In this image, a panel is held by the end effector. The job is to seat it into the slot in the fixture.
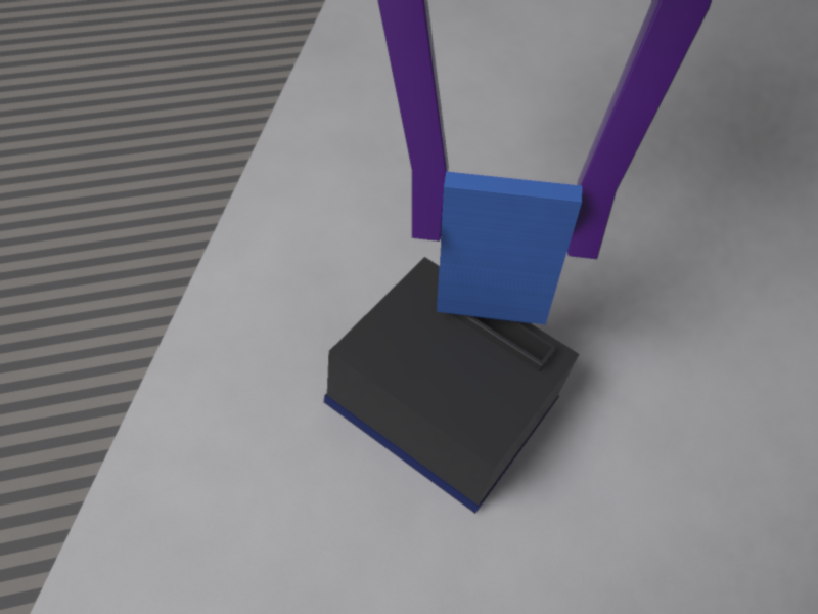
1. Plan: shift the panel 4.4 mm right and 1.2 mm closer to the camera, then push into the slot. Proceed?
Not yet. Swing the panel's rear end 4 degrees right and 6 degrees farther from the camera, pivoting on its tip. Turn it 29 degrees clockwise, as seen from its rear end. Then make that move, and slide it straight in.
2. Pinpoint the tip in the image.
[491, 311]
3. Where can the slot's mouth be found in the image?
[499, 323]
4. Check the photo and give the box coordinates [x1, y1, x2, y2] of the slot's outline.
[447, 288, 552, 361]
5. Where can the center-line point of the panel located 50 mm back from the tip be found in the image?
[504, 235]
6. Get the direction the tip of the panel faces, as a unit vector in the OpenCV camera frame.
[0.00, 0.53, 0.85]
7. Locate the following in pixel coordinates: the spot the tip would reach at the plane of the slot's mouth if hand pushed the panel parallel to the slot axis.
[489, 317]
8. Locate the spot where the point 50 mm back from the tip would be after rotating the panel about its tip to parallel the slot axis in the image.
[519, 227]
